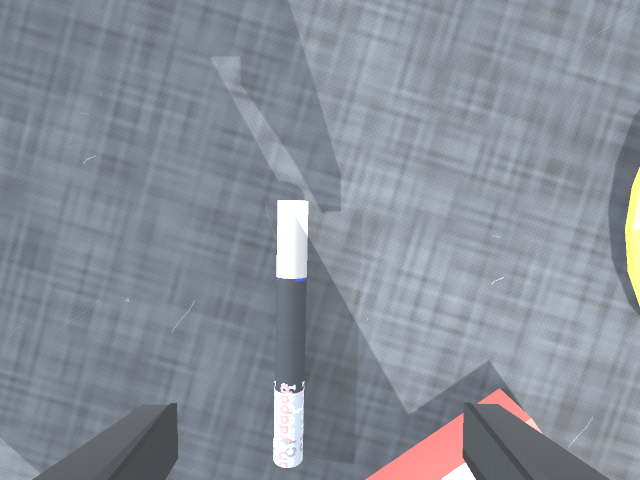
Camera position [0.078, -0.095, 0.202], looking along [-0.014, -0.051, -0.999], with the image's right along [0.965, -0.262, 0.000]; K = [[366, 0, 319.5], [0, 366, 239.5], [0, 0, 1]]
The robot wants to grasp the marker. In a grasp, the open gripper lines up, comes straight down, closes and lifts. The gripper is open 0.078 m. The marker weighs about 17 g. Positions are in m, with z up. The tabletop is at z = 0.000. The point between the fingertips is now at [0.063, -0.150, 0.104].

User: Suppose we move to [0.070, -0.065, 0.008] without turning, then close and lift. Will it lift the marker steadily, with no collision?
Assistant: No.

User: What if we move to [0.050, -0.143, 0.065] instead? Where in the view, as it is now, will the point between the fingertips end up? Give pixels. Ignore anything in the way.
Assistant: [283, 362]

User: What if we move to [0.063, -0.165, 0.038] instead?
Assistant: [328, 377]
